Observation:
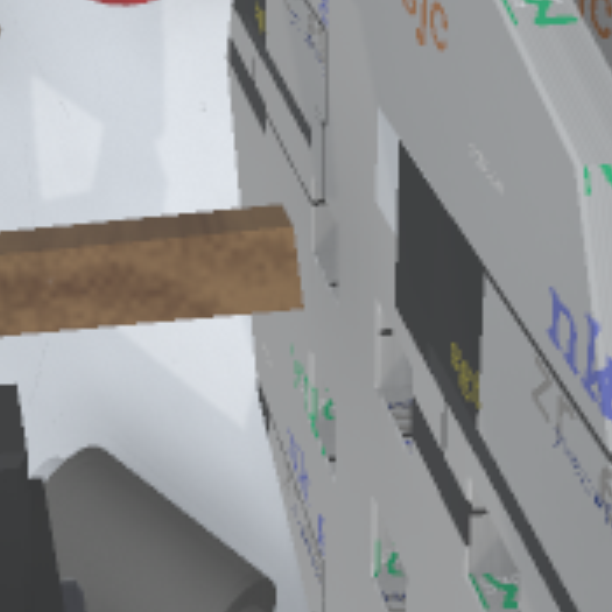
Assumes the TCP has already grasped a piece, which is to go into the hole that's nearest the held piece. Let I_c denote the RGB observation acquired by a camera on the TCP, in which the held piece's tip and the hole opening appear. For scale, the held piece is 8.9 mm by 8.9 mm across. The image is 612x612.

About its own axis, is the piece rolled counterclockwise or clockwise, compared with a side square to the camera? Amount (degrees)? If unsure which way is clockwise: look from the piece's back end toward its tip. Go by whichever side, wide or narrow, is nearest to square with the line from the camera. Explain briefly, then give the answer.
Across its tip, its midline runs from (287, 214) to (297, 295)
Square to the camera, that would run from (286, 213) to (299, 297)
So it's rolled about 18° clockwise
Final answer: Clockwise, 18°
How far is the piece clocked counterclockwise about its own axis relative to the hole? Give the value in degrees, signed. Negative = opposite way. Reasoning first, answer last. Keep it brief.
Across its tip, its midline runs from (287, 214) to (297, 295)
Matched to the hole, that would run from (289, 220) to (295, 289)
So it's rolled about 17° counterclockwise
Final answer: +17
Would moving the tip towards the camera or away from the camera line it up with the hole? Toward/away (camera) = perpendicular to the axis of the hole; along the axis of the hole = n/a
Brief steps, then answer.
Tip at (292, 255), hole at (323, 239)
Gap along the axis ≈ 5.4 mm
Pushed straight in, it lands at (341, 251)
Its miss has a component of 16.5 px towards the camera
Scale that way ≈ 2.15 px/mm
Offset = 16.5 / 2.15 = 7.7 mm
Final answer: Away
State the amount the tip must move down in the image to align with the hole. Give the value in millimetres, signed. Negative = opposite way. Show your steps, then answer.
Tip at (292, 255), hole at (323, 239)
Gap along the axis ≈ 5.4 mm
Pushed straight in, it lands at (341, 251)
Its miss has a component of 13.6 px down in the image
Scale that way ≈ 9.32 px/mm
Offset = 13.6 / 9.32 = 1.5 mm
Final answer: -1.5
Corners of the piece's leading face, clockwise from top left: (282, 203), (293, 226), (304, 309), (291, 281)
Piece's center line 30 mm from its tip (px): (21, 280)
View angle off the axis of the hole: 77°
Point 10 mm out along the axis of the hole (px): (237, 245)
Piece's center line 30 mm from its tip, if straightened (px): (20, 276)
